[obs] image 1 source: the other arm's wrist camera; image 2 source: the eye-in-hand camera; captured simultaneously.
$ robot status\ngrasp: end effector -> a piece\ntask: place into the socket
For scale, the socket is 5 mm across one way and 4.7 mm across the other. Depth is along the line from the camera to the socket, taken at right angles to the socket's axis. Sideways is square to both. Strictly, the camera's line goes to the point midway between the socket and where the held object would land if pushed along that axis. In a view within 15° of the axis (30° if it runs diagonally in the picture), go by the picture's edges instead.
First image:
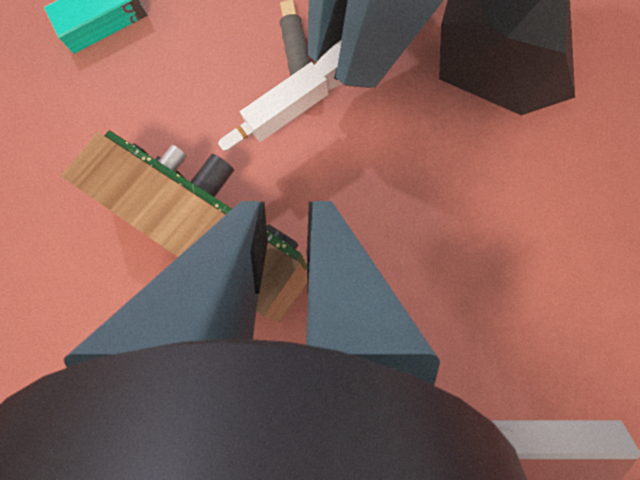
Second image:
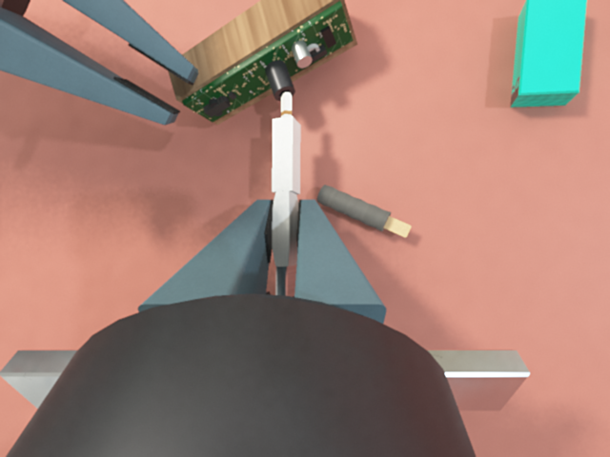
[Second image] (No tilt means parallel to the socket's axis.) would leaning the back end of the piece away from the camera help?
no
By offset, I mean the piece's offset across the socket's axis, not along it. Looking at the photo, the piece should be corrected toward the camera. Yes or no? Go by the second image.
No
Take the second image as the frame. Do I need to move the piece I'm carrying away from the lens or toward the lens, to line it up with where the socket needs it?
I need to move it away from the lens.
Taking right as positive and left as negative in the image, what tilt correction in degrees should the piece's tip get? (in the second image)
-19.6°
